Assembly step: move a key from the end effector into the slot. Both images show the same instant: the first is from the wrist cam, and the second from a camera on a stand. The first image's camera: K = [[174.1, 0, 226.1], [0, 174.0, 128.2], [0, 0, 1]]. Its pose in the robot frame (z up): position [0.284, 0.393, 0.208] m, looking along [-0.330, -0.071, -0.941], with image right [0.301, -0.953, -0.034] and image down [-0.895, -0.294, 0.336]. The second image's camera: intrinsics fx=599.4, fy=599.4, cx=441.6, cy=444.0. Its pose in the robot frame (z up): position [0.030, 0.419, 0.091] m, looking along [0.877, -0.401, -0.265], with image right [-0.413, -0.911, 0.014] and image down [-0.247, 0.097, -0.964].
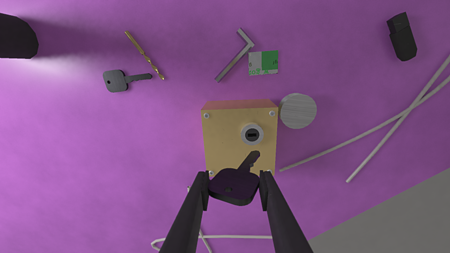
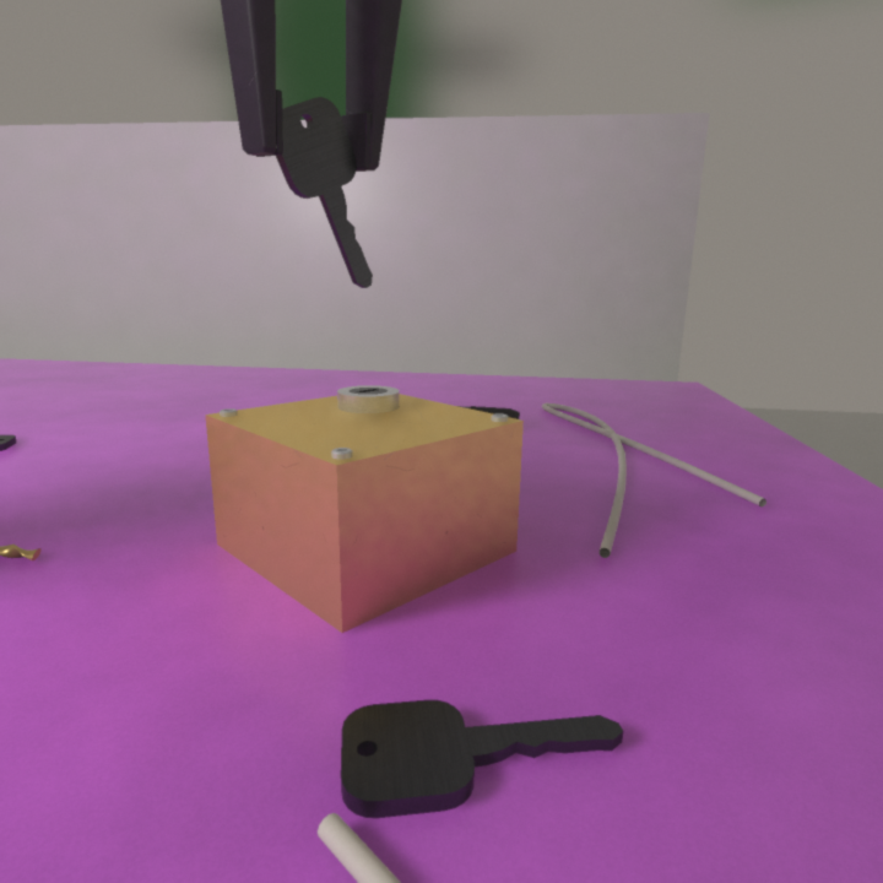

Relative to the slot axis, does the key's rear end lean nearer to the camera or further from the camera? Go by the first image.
Nearer
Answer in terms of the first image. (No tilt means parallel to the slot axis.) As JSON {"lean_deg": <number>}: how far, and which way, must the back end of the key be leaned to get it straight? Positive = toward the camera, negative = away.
{"lean_deg": -9}
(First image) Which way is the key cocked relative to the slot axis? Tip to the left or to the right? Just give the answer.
Right
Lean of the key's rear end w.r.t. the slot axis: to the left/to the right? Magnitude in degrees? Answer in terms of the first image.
Left, 22°
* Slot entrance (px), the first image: (252, 135)
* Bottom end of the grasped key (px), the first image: (257, 152)
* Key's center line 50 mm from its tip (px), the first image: (229, 190)
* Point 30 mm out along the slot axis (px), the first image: (256, 149)
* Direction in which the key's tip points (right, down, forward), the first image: [0.44, -0.29, 0.85]
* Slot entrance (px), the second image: (368, 390)
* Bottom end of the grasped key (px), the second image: (366, 286)
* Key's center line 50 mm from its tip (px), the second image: (305, 127)
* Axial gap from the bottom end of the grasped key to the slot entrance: 35.5 mm
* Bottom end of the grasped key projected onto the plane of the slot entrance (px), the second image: (368, 390)
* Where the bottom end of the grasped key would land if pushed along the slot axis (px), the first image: (252, 135)
